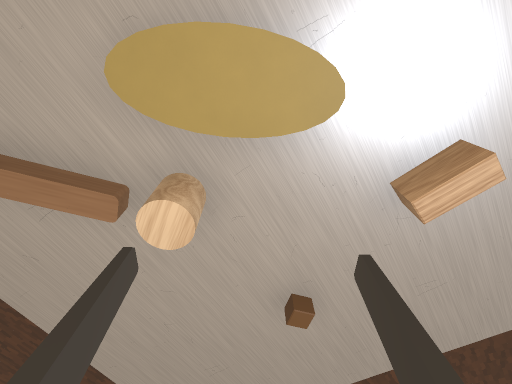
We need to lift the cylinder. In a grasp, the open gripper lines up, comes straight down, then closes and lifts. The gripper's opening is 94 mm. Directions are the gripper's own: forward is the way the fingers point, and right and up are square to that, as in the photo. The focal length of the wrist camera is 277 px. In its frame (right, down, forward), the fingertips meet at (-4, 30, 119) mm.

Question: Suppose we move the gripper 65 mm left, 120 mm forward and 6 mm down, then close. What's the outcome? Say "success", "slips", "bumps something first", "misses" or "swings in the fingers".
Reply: misses

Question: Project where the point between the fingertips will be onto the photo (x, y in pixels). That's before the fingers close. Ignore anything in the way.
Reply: (172, 169)
